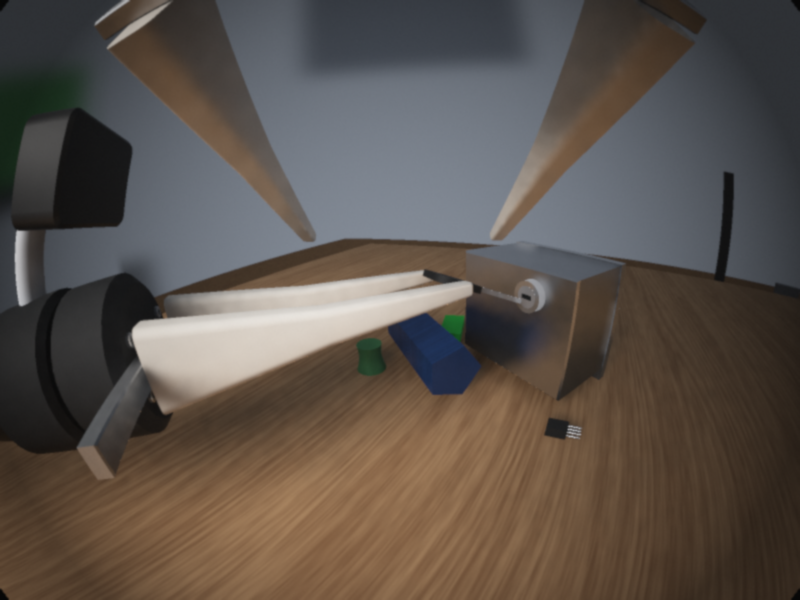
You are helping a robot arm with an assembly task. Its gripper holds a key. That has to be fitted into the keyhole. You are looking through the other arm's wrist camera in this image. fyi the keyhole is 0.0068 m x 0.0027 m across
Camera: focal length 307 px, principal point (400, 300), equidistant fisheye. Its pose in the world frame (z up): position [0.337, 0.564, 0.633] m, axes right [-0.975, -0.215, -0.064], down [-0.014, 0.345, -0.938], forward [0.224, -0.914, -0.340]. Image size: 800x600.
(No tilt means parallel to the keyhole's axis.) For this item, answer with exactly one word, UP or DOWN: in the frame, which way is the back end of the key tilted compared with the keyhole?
UP

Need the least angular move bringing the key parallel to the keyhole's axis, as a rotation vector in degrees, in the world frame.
[-14, 17, 13]

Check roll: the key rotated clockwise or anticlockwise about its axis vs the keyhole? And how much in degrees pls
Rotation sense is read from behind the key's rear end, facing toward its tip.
Unclear from this view: somewhere between 11.0° clockwise and 17.0° anticlockwise. A closer look or another angle would help.

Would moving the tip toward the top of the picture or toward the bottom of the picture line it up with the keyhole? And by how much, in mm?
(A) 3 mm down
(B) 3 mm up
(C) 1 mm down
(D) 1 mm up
D

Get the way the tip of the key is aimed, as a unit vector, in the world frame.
[-0.83, -0.41, -0.37]

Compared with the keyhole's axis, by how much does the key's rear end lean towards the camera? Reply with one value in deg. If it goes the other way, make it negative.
-0.9

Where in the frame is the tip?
(520, 301)

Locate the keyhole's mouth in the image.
(526, 297)

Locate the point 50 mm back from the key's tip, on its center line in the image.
(436, 276)

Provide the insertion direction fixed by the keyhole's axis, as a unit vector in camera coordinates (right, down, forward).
[0.88, -0.21, 0.42]

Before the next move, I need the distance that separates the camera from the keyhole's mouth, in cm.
16.9 cm

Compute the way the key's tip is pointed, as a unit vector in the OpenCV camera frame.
[0.92, 0.22, 0.31]

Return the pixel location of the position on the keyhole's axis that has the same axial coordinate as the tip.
(519, 299)

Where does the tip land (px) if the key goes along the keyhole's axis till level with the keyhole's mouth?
(526, 298)
